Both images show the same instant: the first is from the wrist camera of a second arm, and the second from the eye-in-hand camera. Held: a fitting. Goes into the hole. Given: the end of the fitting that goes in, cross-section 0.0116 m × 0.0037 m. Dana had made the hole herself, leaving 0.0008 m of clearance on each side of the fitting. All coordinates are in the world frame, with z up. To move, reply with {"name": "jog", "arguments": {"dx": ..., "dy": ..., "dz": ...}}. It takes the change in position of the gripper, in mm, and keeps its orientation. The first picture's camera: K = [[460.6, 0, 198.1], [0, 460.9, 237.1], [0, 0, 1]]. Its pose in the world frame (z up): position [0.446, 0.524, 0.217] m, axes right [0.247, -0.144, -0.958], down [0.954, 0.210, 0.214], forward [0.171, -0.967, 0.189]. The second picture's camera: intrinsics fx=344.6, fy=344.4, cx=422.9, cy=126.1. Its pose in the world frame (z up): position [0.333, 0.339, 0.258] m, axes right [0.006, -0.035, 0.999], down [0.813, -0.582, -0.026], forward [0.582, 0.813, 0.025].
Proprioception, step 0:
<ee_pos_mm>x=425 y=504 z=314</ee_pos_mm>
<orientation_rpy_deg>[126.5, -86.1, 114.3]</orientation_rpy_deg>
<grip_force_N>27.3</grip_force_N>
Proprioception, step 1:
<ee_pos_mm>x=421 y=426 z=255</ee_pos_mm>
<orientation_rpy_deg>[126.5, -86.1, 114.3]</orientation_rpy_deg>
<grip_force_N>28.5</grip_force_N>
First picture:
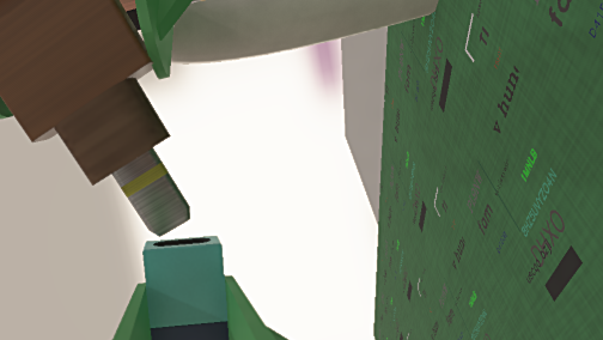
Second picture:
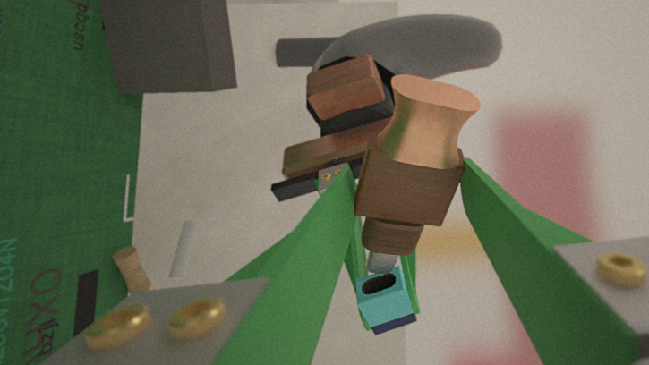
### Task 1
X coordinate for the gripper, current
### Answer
421
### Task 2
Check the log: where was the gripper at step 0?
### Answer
x=425 y=504 z=314
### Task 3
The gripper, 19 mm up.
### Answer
{"name": "jog", "arguments": {"dx": 0, "dy": 0, "dz": 19}}
